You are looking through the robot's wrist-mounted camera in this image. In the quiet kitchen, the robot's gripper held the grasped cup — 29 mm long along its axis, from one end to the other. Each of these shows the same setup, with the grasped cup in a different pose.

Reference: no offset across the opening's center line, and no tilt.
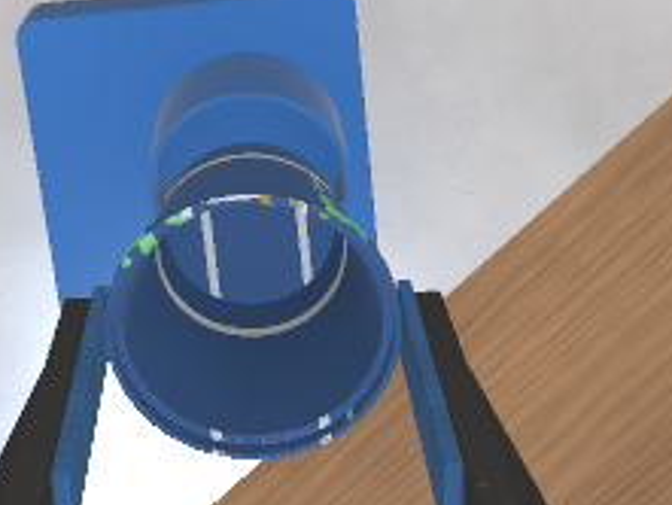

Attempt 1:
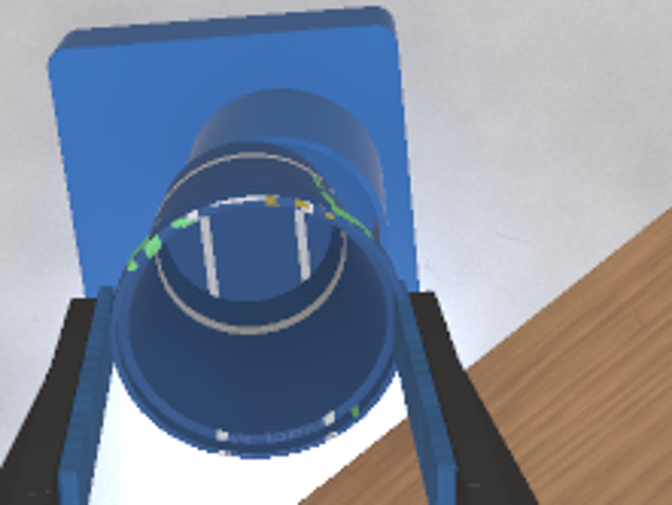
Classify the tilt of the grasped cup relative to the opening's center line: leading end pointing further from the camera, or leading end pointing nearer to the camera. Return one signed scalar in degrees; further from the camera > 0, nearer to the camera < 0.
1
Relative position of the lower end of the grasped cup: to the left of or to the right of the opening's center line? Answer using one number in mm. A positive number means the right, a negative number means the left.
-5.5
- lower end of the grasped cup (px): [248, 223]
